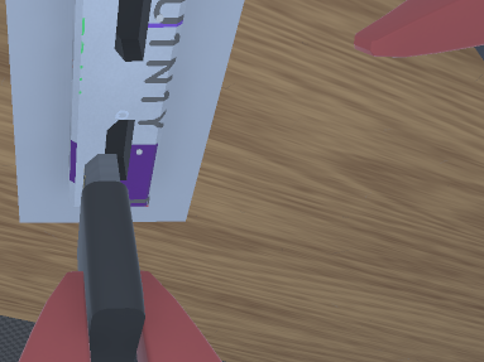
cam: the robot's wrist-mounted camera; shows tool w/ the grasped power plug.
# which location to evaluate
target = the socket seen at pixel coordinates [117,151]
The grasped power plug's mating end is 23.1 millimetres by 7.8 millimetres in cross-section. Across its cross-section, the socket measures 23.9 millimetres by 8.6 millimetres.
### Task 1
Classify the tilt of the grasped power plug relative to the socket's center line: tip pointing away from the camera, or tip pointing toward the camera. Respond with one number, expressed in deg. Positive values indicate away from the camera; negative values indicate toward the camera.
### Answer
-2
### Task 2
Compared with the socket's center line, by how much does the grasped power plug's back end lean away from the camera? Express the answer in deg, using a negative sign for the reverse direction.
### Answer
2
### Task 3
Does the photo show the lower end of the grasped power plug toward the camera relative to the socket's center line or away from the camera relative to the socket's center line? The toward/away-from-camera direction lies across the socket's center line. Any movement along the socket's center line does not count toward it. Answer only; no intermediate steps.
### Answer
Toward
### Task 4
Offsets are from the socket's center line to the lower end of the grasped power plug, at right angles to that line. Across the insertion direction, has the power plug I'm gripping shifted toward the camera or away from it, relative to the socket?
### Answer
It has shifted toward the camera.
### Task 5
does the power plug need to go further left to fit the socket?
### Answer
no
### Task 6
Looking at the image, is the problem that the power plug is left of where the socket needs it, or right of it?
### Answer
It's left of it.
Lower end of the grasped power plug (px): (97, 188)
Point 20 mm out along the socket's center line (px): (122, 191)
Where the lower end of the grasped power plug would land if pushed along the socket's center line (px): (90, 112)
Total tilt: 2°
